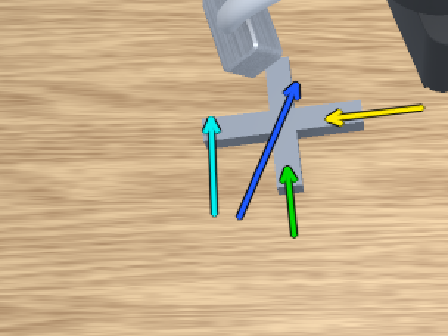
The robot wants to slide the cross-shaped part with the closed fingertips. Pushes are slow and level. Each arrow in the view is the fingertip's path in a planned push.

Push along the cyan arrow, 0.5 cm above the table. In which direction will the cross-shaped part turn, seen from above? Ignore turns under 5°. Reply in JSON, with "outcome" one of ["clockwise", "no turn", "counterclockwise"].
{"outcome": "clockwise"}

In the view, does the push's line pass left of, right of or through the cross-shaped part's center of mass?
Left of it

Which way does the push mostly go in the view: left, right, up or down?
up

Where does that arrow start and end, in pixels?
From (214, 214) to (211, 119)
